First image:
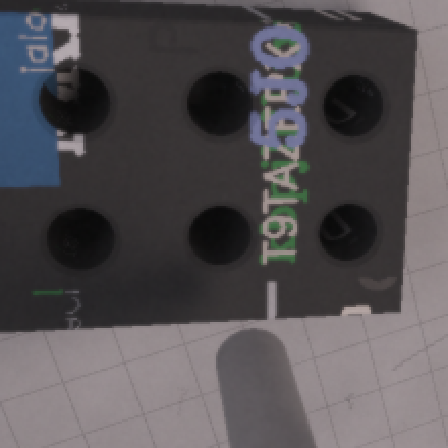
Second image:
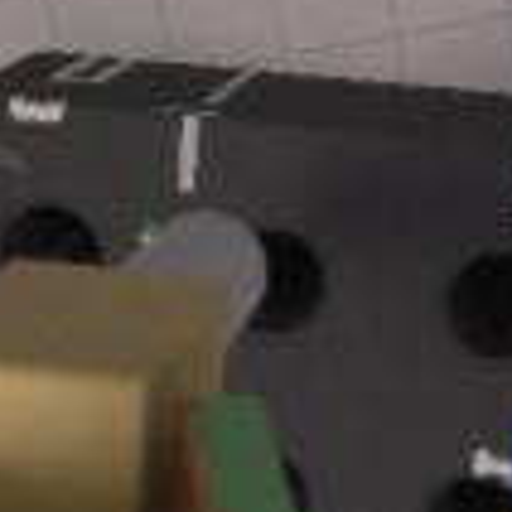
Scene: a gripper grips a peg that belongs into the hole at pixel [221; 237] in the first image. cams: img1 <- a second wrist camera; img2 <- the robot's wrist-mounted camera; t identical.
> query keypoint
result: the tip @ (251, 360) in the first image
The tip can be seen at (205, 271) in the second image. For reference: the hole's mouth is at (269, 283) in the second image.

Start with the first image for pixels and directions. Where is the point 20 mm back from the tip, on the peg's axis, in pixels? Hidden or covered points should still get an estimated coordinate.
(264, 413)

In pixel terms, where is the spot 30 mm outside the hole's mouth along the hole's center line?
(241, 282)

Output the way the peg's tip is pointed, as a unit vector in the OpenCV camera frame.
[-0.27, -0.38, 0.88]

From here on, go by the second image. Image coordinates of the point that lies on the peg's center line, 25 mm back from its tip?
(167, 315)

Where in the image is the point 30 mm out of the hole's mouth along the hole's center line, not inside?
(221, 342)

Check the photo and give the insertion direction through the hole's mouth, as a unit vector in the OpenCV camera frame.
[0.23, -0.25, 0.94]

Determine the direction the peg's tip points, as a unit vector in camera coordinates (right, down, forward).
[0.17, -0.20, 0.96]

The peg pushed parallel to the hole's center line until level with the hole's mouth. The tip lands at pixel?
(275, 196)

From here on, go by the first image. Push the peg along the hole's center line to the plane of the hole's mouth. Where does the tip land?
(221, 285)

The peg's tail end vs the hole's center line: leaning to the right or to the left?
left

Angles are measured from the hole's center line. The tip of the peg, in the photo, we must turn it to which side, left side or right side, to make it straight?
left

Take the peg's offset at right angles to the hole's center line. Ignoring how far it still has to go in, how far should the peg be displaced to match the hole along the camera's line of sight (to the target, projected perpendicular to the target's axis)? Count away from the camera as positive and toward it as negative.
-10.3 mm

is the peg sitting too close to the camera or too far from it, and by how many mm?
too far from the camera, 10.3 mm

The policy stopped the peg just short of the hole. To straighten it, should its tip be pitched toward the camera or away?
Its tip should be pitched away from the camera.

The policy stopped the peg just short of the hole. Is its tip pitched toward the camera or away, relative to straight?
Its tip is pitched toward the camera.

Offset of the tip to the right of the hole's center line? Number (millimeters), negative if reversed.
-4.1
